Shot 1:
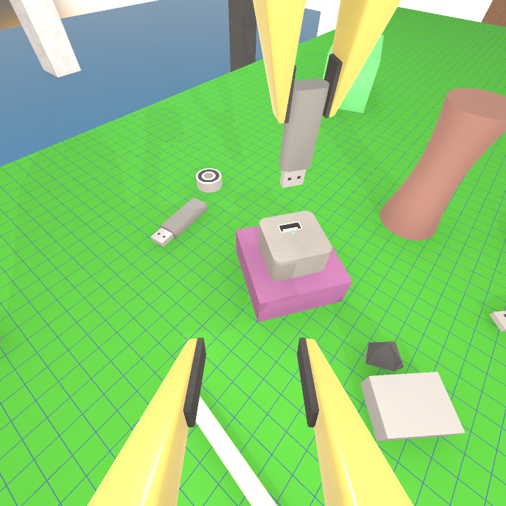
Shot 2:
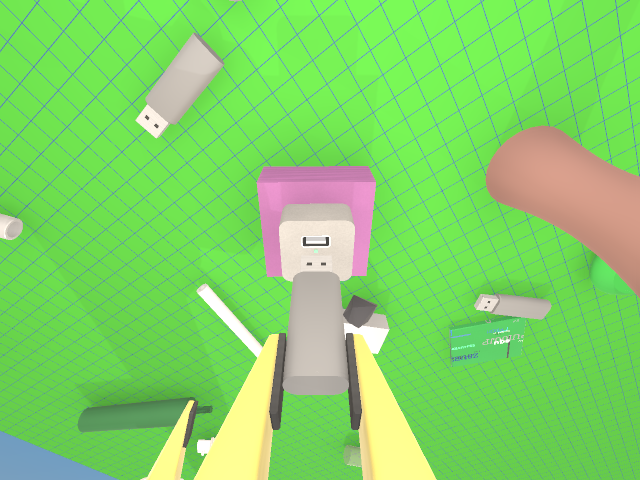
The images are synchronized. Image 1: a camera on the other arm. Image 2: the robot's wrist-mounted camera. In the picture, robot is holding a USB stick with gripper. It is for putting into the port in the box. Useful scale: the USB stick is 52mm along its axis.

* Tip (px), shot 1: [291, 183]
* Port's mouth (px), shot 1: [290, 227]
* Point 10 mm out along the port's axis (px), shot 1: [292, 215]
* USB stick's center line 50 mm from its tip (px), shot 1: [308, 88]
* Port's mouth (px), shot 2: [315, 241]
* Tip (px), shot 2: [316, 259]
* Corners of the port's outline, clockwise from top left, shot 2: [302, 237], [329, 236], [329, 246], [302, 246]
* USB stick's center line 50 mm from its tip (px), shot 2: [315, 380]
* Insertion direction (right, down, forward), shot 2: [-0.01, -0.52, 0.85]
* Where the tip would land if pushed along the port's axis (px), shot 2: [315, 226]
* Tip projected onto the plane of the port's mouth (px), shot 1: [285, 218]
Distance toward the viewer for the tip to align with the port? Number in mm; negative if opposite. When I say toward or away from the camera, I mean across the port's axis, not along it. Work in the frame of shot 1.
7.2
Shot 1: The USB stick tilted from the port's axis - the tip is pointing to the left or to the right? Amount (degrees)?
Left, 1°
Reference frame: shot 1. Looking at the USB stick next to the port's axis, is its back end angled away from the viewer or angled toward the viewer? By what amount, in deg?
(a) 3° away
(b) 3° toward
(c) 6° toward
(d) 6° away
b
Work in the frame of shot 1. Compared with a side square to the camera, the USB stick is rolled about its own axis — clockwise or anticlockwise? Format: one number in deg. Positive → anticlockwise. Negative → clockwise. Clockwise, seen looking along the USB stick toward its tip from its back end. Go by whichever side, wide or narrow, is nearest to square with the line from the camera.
27
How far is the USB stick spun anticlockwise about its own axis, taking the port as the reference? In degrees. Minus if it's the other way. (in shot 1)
0
